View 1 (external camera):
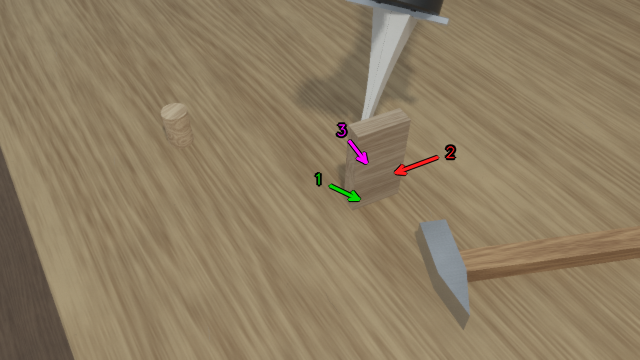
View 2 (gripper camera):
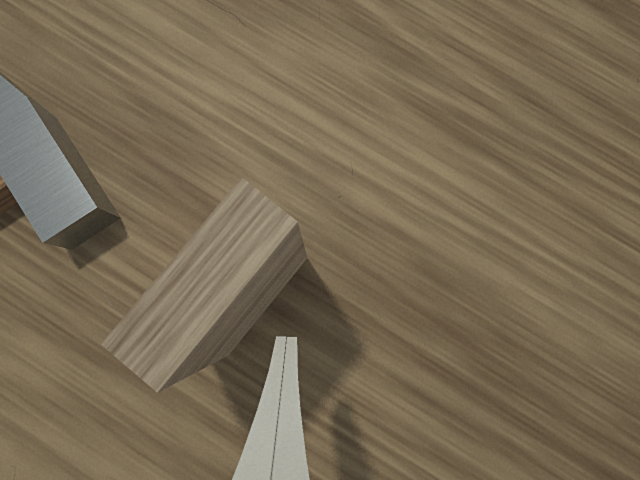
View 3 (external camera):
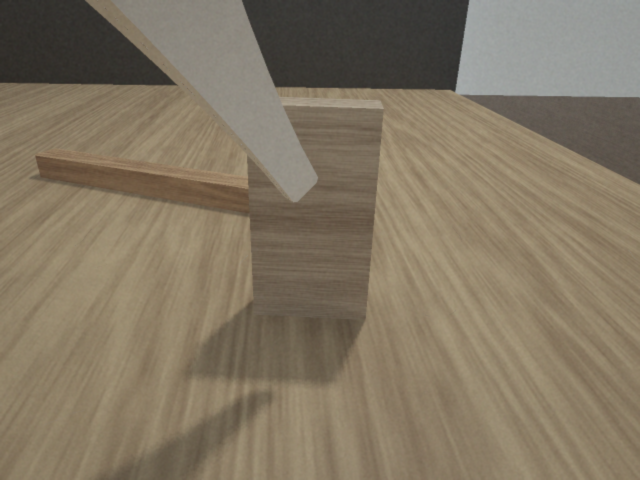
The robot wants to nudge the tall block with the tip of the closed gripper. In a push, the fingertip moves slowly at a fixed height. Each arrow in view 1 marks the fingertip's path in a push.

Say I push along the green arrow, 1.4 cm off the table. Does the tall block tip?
No
